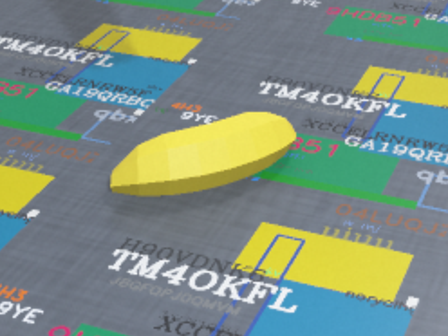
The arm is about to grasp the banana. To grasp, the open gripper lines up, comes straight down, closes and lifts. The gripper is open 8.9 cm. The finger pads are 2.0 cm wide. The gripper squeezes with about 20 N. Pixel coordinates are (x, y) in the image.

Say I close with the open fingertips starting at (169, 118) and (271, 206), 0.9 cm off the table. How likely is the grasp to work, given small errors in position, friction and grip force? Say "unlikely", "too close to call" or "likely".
likely
